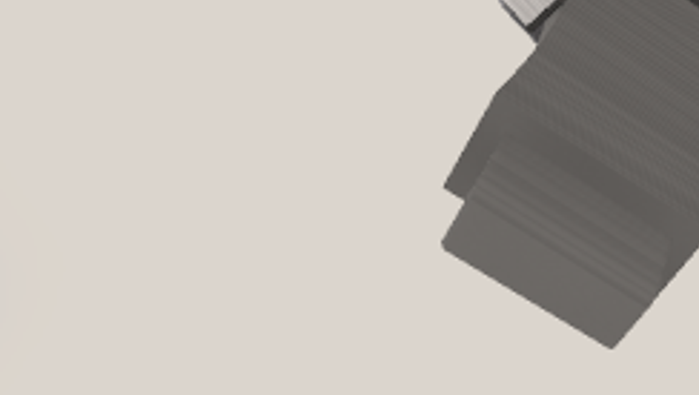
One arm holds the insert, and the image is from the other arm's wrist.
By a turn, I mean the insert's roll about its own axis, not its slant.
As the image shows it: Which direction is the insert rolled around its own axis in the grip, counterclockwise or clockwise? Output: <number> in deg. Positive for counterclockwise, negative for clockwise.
+15
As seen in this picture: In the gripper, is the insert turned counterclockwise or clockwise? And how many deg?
15° counterclockwise
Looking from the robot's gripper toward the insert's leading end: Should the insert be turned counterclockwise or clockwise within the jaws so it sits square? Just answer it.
Counterclockwise
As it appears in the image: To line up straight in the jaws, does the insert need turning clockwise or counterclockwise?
Clockwise
